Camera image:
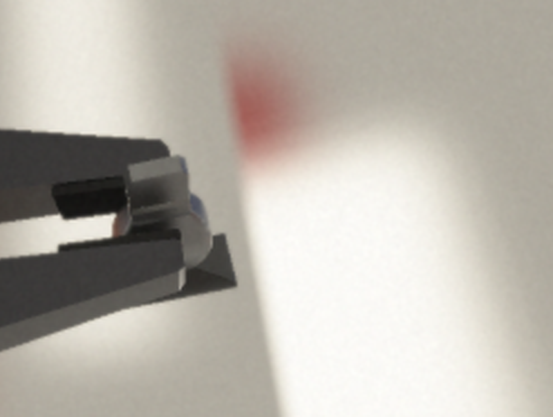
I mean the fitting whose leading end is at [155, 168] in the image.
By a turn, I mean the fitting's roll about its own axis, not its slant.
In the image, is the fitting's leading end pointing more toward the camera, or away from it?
Toward
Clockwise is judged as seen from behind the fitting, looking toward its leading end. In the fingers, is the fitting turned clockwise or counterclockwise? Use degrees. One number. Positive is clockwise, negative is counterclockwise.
5
